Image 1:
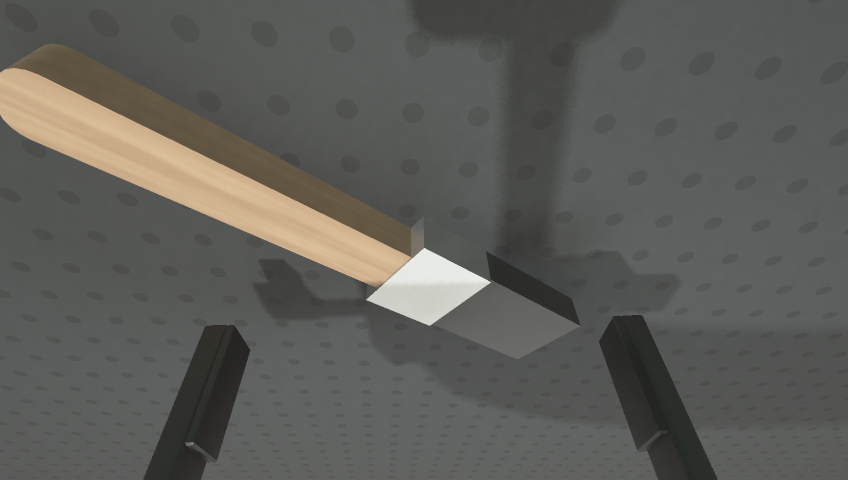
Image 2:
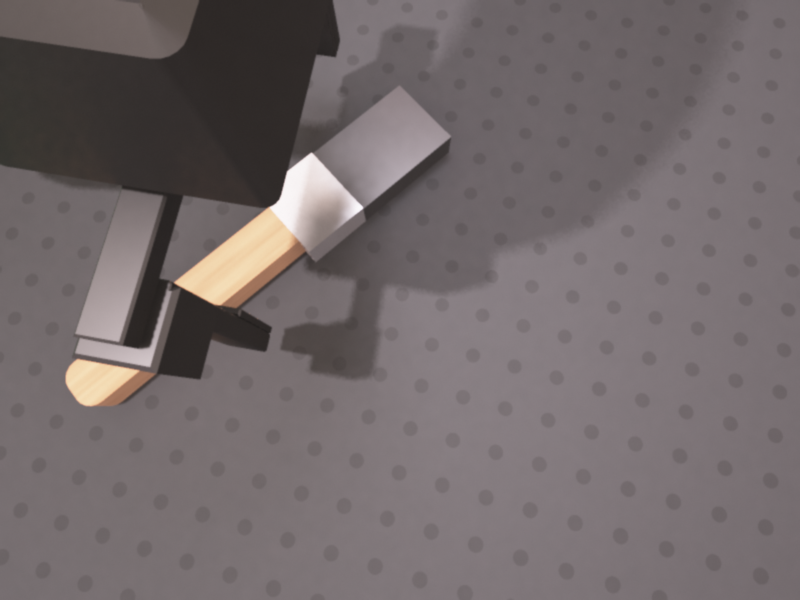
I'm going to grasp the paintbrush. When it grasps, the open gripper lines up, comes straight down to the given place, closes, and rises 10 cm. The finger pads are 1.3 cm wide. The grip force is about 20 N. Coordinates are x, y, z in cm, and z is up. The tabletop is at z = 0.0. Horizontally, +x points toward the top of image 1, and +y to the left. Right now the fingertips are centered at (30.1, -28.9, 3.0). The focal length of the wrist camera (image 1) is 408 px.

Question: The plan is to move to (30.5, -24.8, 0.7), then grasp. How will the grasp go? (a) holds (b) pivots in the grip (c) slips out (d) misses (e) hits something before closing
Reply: e

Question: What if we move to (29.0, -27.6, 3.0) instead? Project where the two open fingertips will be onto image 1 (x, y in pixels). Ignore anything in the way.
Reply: (210, 357) and (549, 349)

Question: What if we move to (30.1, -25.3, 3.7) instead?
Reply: (97, 362) and (477, 353)

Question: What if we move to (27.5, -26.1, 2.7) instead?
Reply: (184, 372) and (489, 365)

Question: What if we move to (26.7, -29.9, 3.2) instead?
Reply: (303, 393) and (601, 386)

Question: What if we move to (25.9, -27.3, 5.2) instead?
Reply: (216, 468) and (533, 460)

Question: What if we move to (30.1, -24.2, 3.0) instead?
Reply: (71, 340) and (436, 331)

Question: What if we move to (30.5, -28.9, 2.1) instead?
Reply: (249, 300) and (597, 291)
